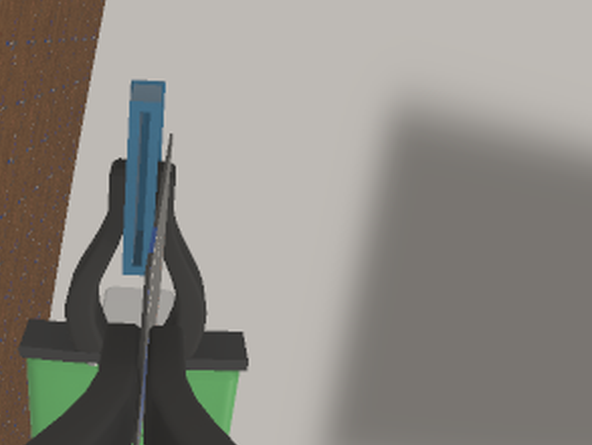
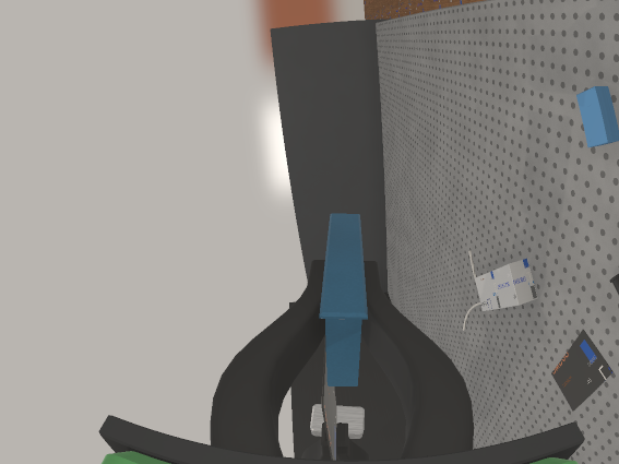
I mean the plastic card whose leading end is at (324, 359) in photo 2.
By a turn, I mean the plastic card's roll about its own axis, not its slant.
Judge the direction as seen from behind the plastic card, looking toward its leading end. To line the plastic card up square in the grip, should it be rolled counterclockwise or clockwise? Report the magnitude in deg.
counterclockwise, 1°
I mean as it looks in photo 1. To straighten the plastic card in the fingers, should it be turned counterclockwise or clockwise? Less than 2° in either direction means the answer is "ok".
ok
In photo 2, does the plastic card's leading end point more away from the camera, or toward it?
toward
